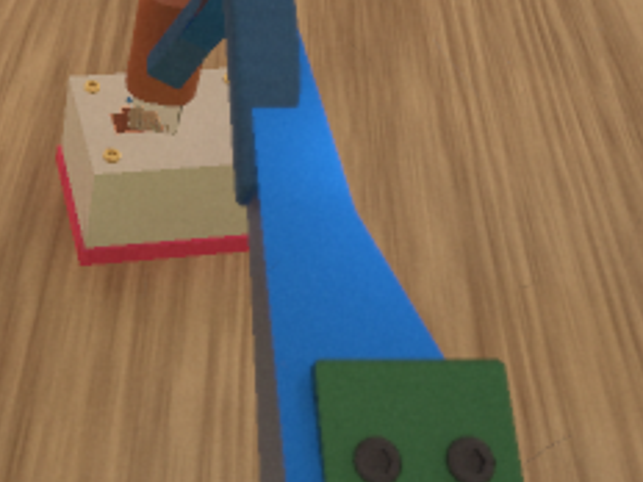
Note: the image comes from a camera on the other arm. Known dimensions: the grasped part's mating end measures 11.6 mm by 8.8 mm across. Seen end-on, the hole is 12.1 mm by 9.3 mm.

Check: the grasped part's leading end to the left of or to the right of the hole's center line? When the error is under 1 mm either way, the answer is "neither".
Right

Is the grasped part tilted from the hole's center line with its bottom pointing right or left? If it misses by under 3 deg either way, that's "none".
none

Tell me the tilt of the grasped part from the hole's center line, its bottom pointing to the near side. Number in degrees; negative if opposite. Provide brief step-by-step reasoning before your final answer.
Bottom at [152, 121]
30 mm back along its center line: [170, 38]
If it were straight, that would be at [169, 21]
The difference has a component of 14.8 px to the near side
At about 2.7 px/mm, that's 14.8 / 2.7 = 5.5 mm
Its upper end leans asin(5.5 / 30) = 11° that way, so its bottom points to the far side
Final answer: -11

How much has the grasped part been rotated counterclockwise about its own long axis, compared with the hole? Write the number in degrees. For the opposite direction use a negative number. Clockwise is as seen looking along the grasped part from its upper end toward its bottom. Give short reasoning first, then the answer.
Across its bottom, its midline runs from [128, 117] to [176, 125]
Matched to the hole, that would run from [129, 123] to [176, 119]
So it's rolled about 18° clockwise
Final answer: -18

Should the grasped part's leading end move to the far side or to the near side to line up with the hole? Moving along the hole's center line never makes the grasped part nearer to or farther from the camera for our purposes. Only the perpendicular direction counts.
Far side
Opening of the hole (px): [136, 122]
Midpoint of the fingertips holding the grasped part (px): [163, 38]
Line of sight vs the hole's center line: 48 deg
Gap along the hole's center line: 18.5 mm
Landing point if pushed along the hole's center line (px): [143, 176]
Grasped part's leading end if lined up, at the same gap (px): [144, 68]
